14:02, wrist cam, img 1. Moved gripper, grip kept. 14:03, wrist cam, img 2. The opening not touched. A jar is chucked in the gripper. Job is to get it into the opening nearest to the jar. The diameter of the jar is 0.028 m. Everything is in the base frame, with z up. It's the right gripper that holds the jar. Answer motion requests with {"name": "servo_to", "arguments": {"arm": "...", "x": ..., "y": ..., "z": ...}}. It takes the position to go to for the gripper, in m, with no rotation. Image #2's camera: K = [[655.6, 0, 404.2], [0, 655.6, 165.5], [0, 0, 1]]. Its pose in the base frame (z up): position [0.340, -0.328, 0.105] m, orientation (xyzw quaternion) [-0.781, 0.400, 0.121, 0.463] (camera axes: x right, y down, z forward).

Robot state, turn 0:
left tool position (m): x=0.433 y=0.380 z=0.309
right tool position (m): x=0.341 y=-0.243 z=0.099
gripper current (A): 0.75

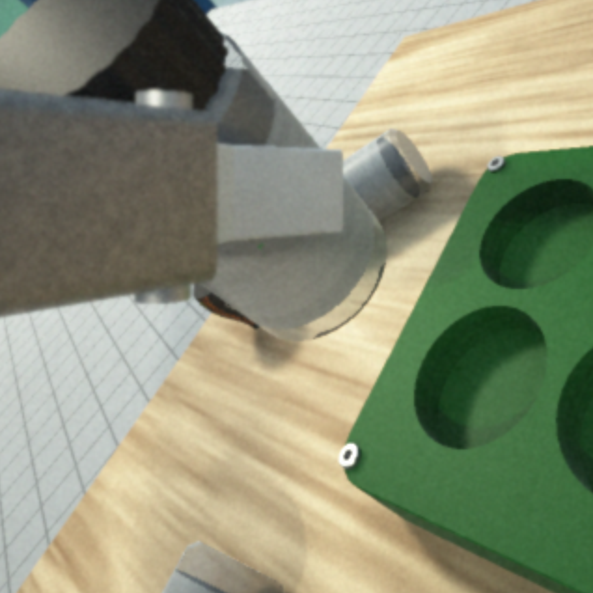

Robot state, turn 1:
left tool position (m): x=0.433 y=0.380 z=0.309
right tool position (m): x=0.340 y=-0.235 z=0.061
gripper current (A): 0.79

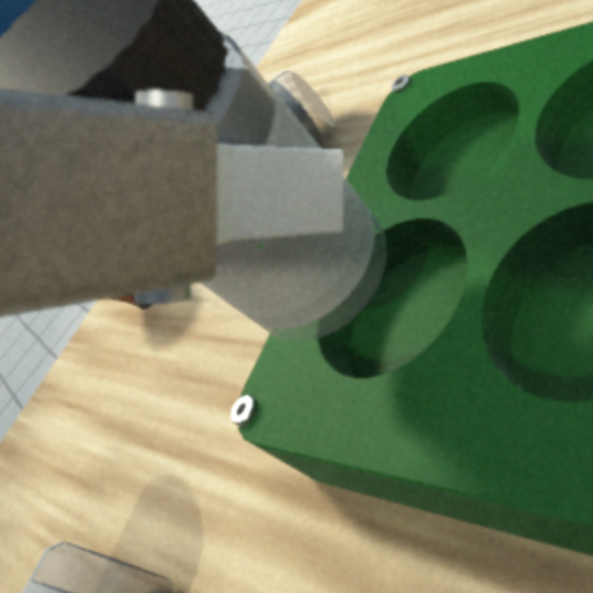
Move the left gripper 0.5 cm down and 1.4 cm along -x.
{"name": "servo_to", "arguments": {"arm": "left", "x": 0.419, "y": 0.380, "z": 0.304}}
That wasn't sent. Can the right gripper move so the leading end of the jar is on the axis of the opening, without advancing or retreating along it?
{"name": "servo_to", "arguments": {"arm": "right", "x": 0.346, "y": -0.234, "z": 0.061}}
